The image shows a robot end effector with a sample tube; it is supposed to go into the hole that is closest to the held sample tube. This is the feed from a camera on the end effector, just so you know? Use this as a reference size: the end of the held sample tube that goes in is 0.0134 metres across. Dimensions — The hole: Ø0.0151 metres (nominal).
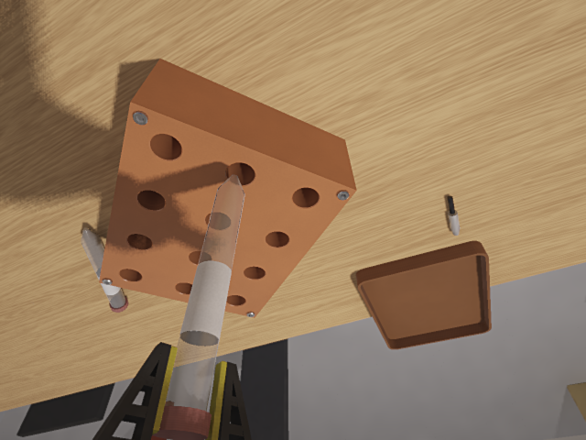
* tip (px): [234, 176]
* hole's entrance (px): [240, 174]
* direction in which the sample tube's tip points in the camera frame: [0.04, -0.75, 0.66]
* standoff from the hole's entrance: 0.0071 m
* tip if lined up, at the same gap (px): [239, 183]
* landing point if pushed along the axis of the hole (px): [236, 168]
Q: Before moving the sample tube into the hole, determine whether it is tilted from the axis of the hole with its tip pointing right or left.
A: right
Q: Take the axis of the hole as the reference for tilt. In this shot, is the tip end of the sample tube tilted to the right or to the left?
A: It's tilted to the right.
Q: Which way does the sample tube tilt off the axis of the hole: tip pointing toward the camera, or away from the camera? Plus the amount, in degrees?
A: toward, 5°
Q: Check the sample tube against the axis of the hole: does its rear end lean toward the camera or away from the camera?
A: away
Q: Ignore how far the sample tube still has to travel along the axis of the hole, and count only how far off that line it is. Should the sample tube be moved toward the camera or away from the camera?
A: away from the camera
